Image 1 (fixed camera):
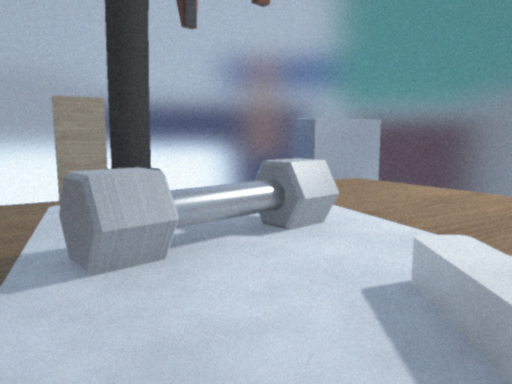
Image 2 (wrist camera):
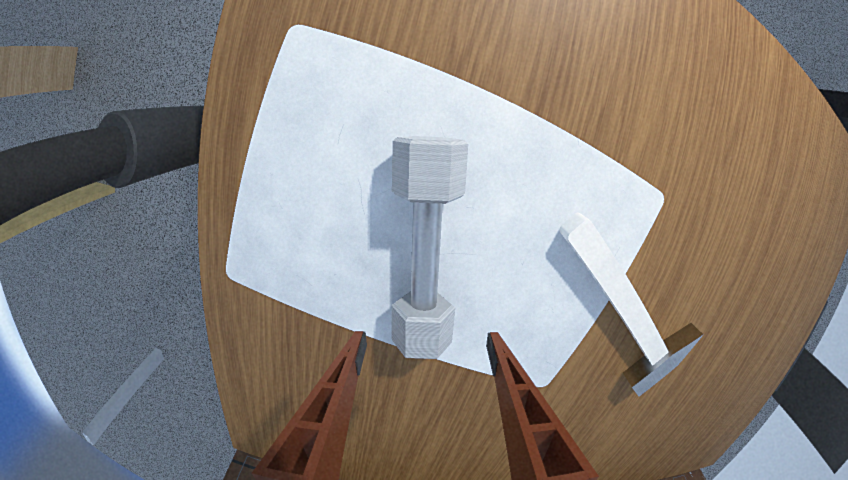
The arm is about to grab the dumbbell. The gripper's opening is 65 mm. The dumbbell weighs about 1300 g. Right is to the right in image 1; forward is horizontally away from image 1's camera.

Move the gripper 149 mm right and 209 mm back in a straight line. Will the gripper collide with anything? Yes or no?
No
